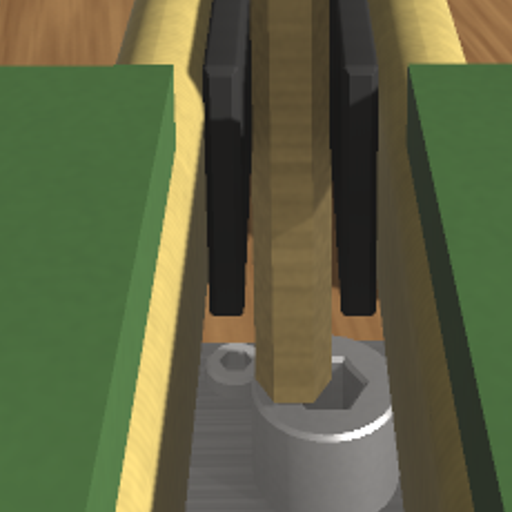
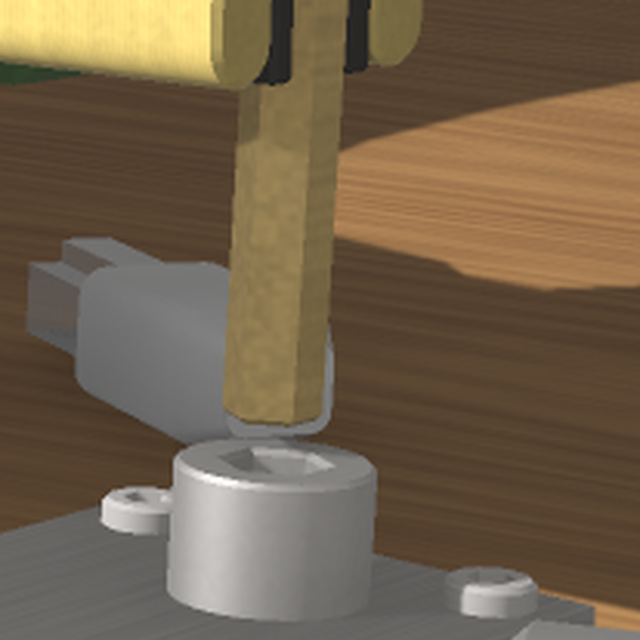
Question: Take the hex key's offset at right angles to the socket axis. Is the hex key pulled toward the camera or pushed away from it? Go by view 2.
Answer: pushed

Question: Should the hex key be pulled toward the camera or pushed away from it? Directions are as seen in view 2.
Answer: pulled

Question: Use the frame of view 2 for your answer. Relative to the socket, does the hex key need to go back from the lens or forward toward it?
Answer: Forward toward the lens, 4 mm.
